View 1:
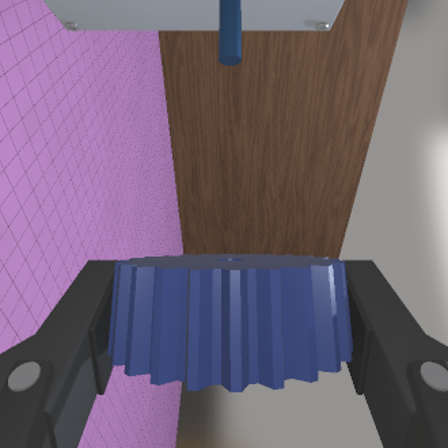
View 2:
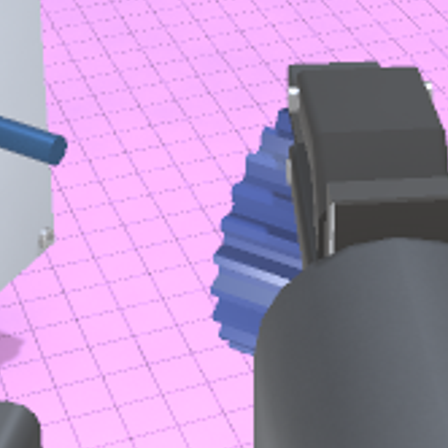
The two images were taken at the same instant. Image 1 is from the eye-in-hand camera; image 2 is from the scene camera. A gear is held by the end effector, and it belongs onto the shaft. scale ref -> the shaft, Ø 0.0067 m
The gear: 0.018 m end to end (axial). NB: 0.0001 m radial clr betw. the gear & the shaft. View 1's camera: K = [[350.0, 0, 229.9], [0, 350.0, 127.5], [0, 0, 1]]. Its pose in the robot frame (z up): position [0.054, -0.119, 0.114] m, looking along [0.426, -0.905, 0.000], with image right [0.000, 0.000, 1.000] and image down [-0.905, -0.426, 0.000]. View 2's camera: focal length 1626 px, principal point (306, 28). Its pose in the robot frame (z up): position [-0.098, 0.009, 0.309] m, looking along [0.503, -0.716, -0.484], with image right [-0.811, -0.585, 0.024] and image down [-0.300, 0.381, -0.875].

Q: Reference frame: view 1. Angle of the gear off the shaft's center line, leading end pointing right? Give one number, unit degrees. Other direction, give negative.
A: 0
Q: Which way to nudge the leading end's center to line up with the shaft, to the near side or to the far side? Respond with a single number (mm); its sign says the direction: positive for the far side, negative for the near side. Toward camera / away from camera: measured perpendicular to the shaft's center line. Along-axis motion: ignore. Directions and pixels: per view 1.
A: 0
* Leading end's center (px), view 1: (230, 259)
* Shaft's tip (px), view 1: (230, 60)
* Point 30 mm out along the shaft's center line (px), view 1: (230, 162)
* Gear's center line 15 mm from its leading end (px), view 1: (230, 328)
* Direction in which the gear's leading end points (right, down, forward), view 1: [0.00, -0.96, 0.29]
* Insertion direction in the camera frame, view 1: [0.00, -0.96, 0.29]
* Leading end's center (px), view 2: (277, 222)
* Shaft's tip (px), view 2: (58, 150)
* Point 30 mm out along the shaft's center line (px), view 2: (176, 189)
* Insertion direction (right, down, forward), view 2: [-0.89, -0.24, 0.39]
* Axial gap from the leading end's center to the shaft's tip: 54 mm
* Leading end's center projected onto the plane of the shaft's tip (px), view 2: (58, 150)
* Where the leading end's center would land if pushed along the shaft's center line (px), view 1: (230, 60)
